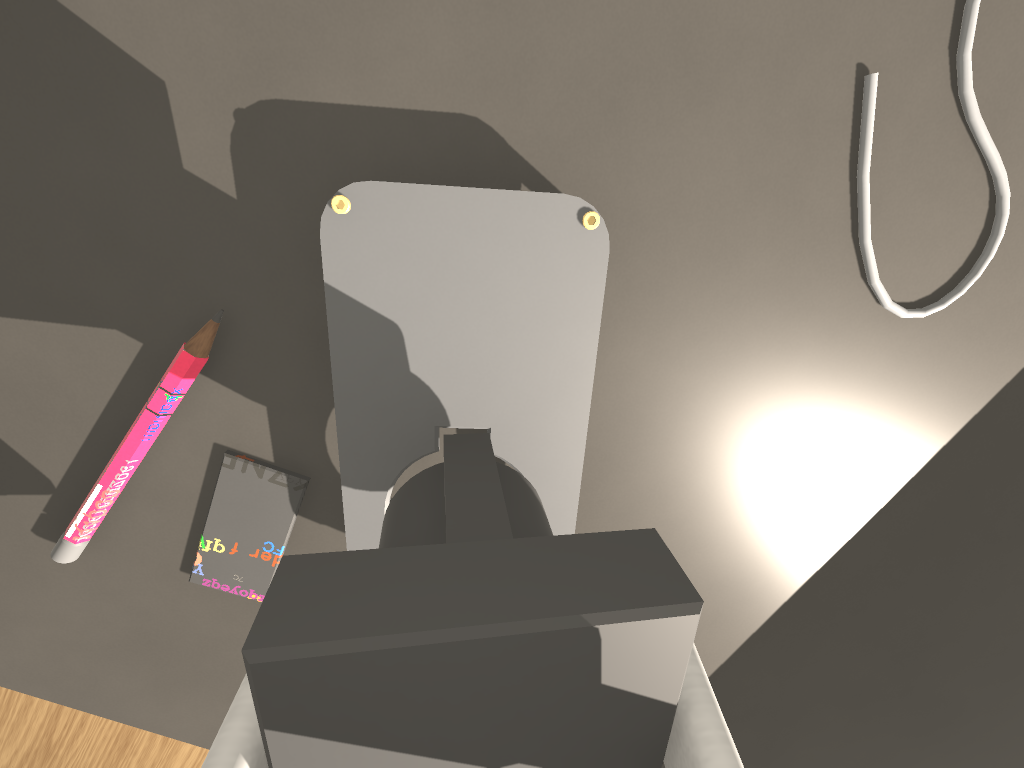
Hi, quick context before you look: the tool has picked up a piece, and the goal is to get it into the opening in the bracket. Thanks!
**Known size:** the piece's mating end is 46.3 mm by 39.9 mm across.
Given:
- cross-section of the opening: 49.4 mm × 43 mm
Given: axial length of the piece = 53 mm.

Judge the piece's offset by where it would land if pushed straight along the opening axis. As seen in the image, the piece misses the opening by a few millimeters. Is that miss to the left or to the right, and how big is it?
To the right, 1.6 mm
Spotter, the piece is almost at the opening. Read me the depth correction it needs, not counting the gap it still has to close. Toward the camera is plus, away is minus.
-11.1 mm
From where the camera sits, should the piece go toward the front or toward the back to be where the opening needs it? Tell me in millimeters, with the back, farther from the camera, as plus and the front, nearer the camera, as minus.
+11.1 mm
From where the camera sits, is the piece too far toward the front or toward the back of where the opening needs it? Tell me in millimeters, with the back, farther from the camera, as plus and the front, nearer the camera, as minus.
-11.1 mm
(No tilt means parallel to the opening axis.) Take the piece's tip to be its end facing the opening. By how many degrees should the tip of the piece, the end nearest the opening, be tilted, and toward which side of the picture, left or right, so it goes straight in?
7° to the right
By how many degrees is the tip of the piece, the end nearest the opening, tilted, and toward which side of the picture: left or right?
7° to the left
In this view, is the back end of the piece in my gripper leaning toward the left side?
No
